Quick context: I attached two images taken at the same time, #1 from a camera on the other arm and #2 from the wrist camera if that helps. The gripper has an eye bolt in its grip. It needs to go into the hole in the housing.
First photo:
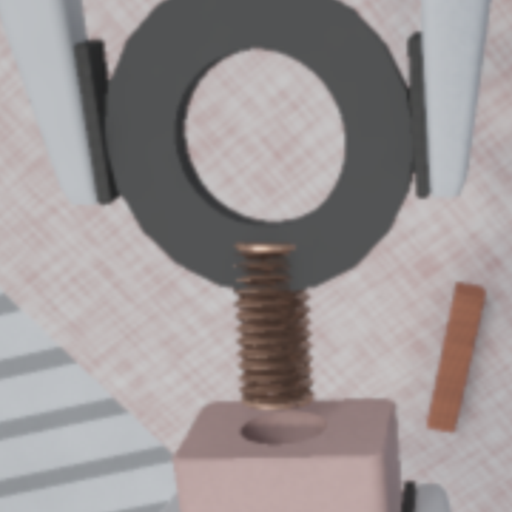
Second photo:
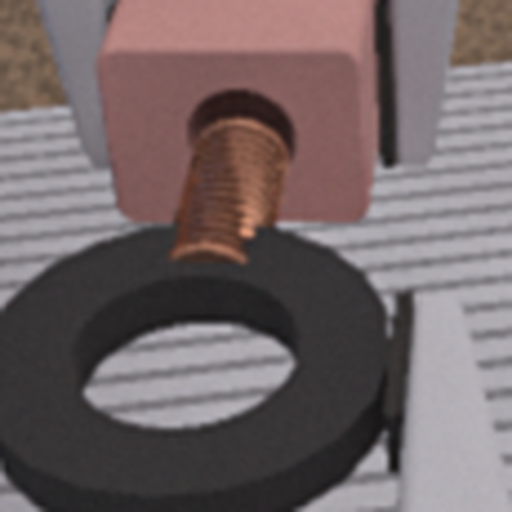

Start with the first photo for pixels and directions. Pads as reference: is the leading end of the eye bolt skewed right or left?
Left

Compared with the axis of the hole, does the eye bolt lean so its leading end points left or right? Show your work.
Leading end at (277, 401)
30 mm back along its center line: (262, 99)
If it were straight, that would be at (243, 103)
The difference has a component of 19.4 px right
At about 10.62 px/mm, that's 19.4 / 10.62 = 1.8 mm
Its rear end leans asin(1.8 / 30) = 3° that way, so its leading end points left
Answer: Left

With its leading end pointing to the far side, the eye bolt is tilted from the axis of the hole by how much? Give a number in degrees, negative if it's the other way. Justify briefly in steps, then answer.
If it were straight, the eye bolt would be seen about 69° from end-on
It's seen about 76° from end-on
Its rear end leans 76 - 69 = 7° to the far side, so its leading end points to the near side
Answer: -7
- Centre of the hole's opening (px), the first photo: (283, 427)
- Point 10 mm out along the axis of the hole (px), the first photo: (273, 336)
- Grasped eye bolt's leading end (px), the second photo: (241, 156)
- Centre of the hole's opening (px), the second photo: (241, 138)
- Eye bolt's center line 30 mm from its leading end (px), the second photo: (181, 407)
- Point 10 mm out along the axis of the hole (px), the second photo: (226, 200)
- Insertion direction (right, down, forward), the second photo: [0.00, -0.59, 0.81]
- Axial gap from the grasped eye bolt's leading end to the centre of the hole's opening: 3.0 mm
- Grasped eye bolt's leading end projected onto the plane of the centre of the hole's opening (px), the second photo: (246, 138)
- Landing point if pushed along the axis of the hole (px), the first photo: (280, 427)

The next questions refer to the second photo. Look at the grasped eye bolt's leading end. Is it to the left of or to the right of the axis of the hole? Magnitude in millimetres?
Right, 0.4 mm
